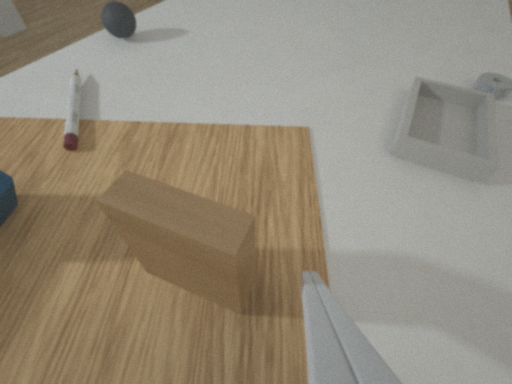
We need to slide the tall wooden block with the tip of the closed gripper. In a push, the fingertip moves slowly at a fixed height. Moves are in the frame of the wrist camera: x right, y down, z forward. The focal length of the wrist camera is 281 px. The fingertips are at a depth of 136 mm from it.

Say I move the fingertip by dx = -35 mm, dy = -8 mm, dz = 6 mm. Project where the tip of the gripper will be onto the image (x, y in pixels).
(237, 262)

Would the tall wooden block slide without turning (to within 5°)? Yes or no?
Yes

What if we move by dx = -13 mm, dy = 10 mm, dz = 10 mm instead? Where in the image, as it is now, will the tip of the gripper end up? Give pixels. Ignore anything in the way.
(280, 292)

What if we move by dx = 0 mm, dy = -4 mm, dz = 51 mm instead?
(294, 250)

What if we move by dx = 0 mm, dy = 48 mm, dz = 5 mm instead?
(306, 372)
